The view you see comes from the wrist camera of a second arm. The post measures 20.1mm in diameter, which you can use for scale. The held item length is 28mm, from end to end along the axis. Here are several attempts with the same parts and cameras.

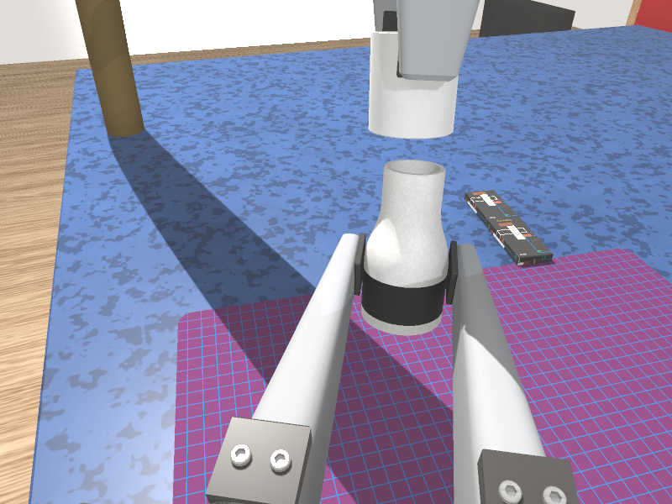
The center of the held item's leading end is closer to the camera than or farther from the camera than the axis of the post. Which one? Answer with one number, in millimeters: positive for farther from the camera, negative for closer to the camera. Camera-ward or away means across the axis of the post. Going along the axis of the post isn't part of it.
-1.9

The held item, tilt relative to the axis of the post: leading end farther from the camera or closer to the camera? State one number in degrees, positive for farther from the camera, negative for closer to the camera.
1

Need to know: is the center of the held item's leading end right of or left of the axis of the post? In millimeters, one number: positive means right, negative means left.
-2.5

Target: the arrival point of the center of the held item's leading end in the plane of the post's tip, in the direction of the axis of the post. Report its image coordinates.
(407, 167)

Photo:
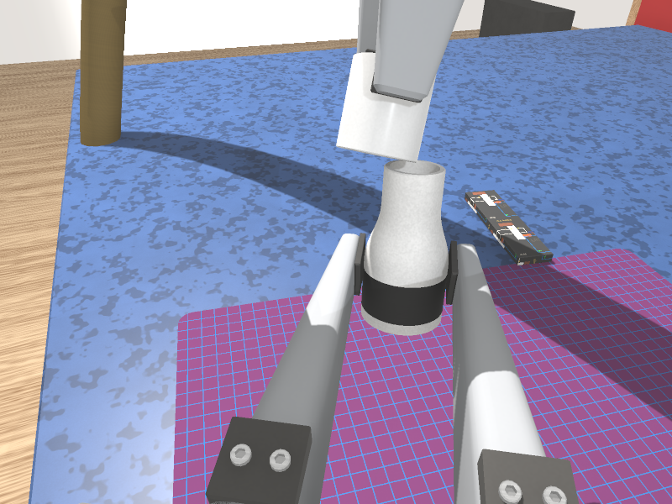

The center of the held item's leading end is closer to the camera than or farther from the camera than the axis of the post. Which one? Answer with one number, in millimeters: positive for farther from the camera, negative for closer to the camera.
-2.8

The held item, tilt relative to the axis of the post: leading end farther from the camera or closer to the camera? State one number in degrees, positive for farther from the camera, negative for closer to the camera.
-15

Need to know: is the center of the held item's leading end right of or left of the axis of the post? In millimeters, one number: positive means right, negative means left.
-12.7

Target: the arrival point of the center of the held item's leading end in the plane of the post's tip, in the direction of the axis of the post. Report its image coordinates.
(375, 166)

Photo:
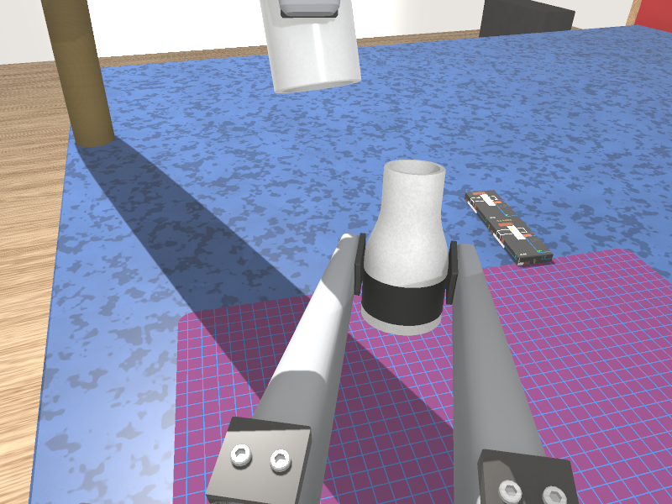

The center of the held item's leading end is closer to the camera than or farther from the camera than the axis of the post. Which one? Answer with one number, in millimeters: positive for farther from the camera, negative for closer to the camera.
-4.0

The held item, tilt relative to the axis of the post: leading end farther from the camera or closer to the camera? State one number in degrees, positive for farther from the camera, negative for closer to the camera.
-9

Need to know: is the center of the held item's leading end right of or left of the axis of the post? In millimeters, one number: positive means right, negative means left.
-31.6

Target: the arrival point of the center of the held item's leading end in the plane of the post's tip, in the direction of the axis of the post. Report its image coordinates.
(317, 165)

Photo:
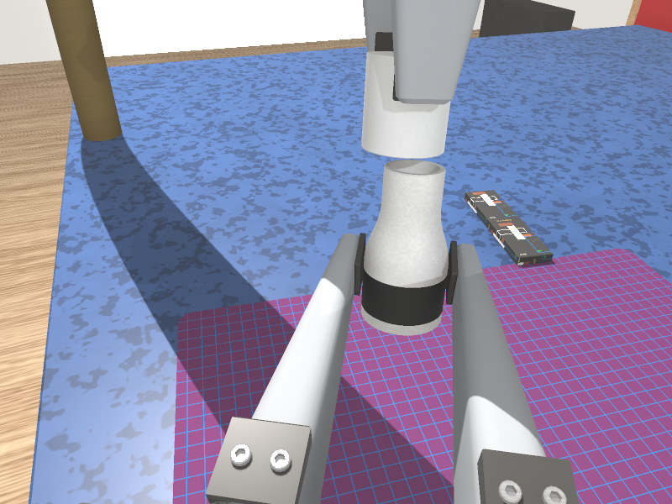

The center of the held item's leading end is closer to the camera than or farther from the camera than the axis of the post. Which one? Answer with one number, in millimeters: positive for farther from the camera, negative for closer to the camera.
-1.3

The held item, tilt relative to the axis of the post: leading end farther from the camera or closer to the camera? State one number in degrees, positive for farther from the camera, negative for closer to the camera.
0

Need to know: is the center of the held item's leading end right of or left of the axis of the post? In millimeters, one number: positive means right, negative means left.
-4.5

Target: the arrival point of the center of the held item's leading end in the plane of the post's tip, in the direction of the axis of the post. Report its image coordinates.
(400, 166)

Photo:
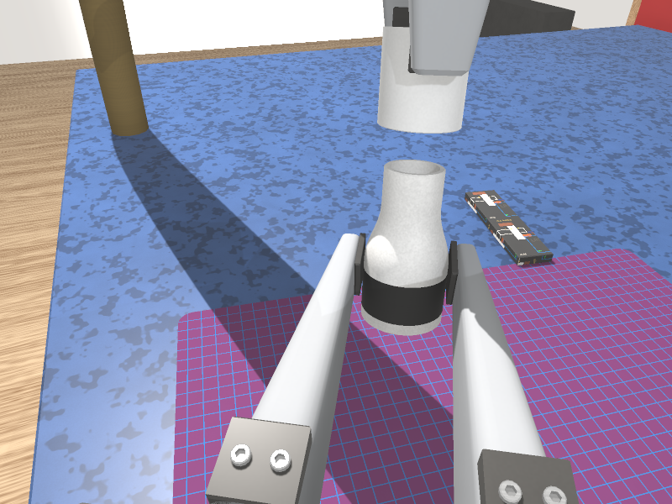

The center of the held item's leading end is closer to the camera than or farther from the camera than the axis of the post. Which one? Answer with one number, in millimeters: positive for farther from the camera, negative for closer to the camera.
0.0

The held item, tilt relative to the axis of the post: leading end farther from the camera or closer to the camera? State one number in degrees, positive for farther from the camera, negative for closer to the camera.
0

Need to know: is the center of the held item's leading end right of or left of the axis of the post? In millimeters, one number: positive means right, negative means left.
0.0

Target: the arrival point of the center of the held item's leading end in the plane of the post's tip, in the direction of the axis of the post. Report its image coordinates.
(414, 166)

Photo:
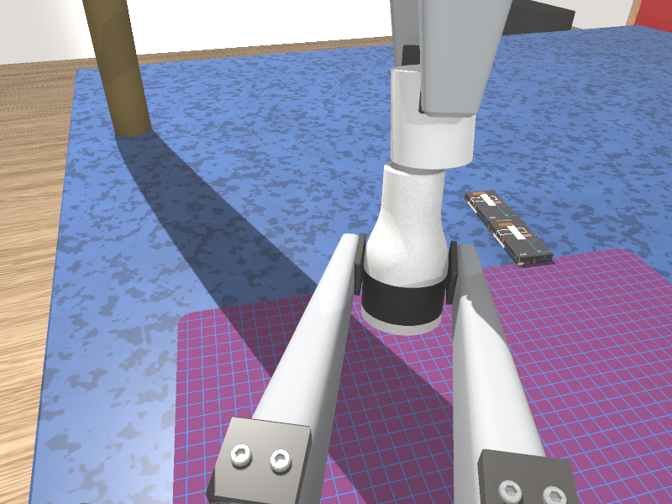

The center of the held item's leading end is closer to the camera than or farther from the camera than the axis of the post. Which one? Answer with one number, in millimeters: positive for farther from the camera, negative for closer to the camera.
2.2

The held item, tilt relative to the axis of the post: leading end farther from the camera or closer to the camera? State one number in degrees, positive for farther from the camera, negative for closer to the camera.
1

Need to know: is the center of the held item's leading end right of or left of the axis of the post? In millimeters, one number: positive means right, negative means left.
4.9

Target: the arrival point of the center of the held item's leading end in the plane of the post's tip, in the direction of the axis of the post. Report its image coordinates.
(430, 166)

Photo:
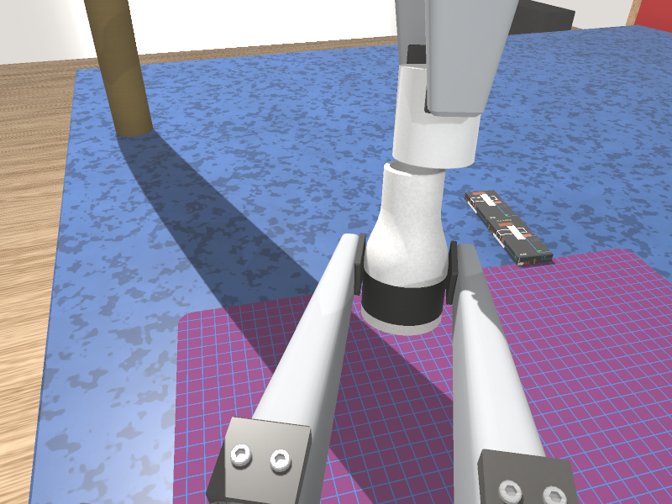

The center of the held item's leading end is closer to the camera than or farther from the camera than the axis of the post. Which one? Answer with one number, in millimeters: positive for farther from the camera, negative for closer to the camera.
2.0

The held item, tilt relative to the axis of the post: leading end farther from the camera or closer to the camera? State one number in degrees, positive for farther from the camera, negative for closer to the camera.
0

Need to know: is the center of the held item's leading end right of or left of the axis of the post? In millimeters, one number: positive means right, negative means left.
5.4

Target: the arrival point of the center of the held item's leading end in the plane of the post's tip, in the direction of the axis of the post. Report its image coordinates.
(431, 166)

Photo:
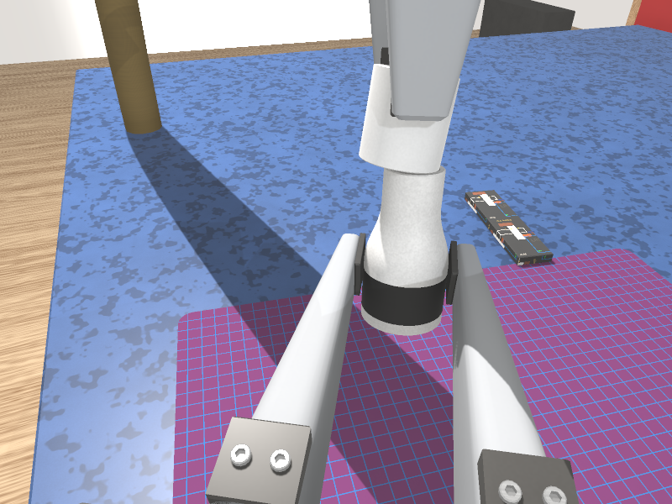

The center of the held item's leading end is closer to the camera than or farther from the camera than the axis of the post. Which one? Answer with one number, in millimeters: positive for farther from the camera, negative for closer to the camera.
-1.6

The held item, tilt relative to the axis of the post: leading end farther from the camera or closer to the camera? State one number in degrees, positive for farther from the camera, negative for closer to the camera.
-2

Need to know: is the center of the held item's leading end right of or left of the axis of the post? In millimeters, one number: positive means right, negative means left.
-5.3

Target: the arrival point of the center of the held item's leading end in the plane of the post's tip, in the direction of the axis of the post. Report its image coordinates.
(398, 166)
